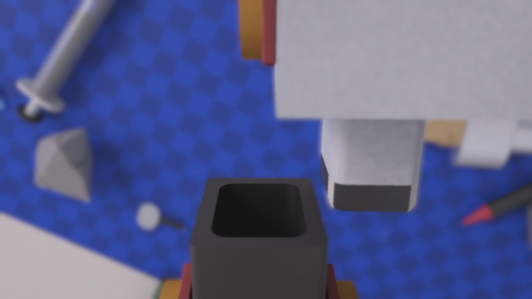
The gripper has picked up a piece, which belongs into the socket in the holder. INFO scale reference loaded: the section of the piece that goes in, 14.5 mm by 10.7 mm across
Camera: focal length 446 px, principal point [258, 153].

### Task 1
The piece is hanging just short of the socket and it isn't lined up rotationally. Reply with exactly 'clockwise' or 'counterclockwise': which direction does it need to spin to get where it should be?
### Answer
counterclockwise

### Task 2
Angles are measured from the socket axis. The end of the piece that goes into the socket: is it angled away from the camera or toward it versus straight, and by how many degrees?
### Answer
Toward the camera, 2°

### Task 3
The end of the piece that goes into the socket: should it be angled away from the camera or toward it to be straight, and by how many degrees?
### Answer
Away from the camera, 2°

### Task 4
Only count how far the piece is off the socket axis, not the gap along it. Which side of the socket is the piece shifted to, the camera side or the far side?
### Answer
The far side, 6 mm.

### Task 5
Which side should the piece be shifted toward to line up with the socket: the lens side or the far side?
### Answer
the lens side

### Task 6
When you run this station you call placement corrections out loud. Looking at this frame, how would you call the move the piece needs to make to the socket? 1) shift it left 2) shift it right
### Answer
1

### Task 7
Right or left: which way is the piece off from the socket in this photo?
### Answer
It's off to the right.

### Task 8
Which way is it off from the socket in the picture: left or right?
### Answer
Right
